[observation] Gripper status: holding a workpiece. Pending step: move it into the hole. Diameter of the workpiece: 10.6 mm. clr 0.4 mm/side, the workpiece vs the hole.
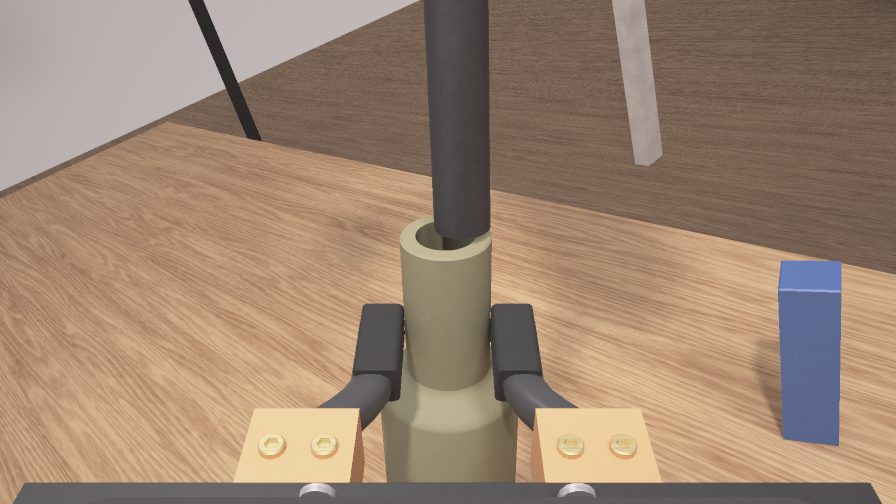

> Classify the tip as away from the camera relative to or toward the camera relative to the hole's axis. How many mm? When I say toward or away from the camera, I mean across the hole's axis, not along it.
1 mm away

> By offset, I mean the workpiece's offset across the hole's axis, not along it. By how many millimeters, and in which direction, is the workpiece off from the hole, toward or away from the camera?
1 mm away from the camera

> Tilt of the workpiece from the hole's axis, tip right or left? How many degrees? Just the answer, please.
1° right

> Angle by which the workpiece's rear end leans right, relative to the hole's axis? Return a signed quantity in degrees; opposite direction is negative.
-1

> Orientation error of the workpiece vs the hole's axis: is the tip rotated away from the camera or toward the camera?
Toward
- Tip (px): [462, 226]
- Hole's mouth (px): [445, 235]
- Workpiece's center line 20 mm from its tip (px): [459, 123]
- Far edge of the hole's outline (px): [445, 220]
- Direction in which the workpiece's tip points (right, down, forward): [0.04, 0.89, 0.46]
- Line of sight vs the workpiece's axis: 64°
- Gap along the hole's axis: 1 mm
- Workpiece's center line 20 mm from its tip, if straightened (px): [461, 126]
